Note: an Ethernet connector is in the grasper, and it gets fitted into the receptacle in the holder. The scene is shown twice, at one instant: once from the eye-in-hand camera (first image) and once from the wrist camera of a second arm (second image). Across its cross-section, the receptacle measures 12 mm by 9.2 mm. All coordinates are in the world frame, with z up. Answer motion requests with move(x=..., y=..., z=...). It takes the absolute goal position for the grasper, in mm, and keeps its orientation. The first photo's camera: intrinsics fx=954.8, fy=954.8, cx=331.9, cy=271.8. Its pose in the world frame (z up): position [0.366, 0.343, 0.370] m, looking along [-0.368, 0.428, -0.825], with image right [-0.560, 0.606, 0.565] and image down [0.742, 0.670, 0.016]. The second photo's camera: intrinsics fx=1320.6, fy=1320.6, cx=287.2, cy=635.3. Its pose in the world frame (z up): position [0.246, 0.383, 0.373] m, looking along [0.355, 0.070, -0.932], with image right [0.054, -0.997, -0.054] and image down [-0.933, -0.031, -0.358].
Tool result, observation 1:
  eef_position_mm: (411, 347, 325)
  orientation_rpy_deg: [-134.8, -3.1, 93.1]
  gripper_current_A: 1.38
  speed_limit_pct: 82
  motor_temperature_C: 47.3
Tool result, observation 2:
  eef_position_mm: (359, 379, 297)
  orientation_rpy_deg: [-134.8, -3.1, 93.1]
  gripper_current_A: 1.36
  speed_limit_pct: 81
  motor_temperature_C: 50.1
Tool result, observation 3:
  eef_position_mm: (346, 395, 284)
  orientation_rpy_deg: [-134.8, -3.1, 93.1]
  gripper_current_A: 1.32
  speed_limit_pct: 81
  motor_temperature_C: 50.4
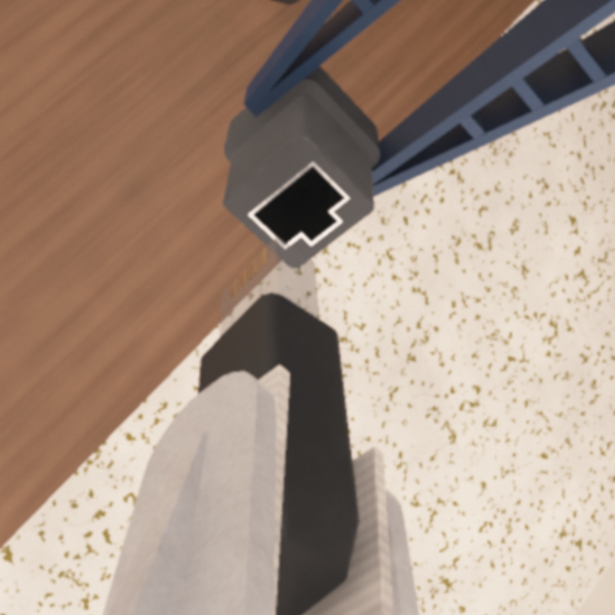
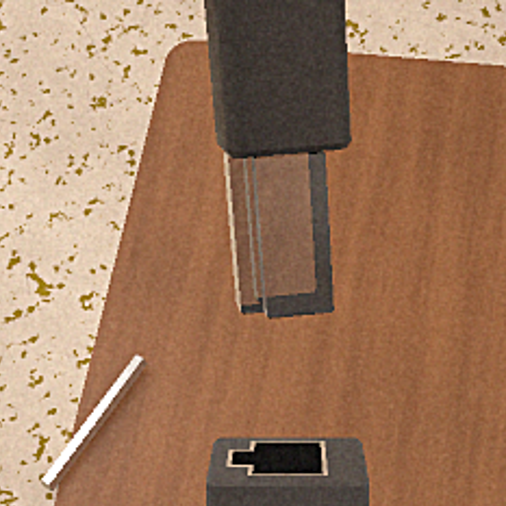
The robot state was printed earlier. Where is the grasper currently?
(346, 395, 284)
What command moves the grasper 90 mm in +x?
move(x=436, y=395, z=284)
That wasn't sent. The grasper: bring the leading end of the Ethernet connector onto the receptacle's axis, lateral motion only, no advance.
move(x=343, y=395, z=287)
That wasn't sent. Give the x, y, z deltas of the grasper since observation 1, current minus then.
(-65, 48, -41)
